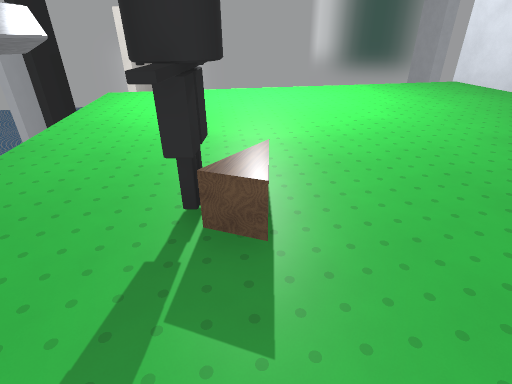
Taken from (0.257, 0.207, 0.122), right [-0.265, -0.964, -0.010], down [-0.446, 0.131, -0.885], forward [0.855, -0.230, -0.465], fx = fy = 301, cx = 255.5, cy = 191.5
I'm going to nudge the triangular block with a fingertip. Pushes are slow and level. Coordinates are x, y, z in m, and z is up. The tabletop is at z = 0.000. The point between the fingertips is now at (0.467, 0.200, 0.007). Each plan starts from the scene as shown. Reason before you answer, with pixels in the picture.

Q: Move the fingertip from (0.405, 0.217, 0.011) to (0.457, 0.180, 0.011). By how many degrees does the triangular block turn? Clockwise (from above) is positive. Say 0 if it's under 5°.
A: Center of mass: (247, 189)
Path: (173, 250) to (221, 199)
Looking along the push, its line passes 0.021 m left of the center of mass.
Pushing on the left turns it clockwise.
Answer: 56

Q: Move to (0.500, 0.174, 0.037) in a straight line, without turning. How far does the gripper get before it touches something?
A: Path of the gripper's tip: (194, 200) to (218, 147)
Height above the table: 0.007 m to 0.037 m
Nothing is in the way.
Answer: All the way

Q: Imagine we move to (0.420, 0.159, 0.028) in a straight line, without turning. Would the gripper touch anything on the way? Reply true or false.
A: Path of the gripper's tip: (194, 200) to (261, 199)
Height above the table: 0.007 m to 0.028 m
After 0.006 m, a finger hits the triangular block at (199, 169).
Answer: true
